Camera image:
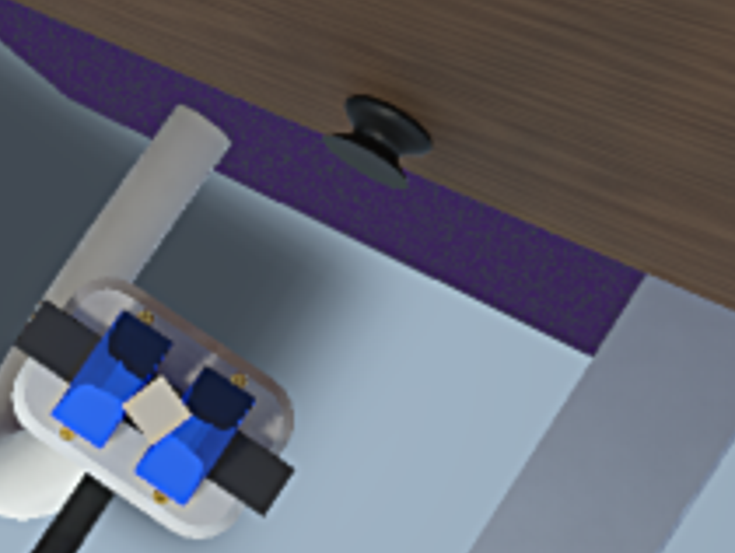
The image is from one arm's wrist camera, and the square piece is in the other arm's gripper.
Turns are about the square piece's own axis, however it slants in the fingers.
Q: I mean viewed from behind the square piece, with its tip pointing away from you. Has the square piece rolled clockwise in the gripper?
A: No
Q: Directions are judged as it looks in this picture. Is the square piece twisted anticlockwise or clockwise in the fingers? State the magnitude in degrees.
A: Clockwise, 18.8 deg
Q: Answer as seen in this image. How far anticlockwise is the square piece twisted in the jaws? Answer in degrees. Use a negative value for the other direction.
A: -18.8
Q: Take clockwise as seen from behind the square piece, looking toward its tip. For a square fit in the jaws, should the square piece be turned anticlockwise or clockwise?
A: Clockwise
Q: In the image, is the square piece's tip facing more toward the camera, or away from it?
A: Toward
